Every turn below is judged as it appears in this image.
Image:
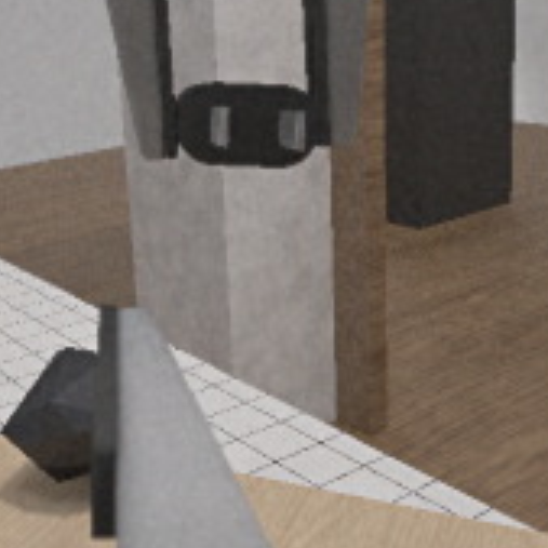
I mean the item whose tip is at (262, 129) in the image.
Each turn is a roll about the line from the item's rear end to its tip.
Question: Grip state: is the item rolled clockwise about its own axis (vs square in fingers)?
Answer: Yes
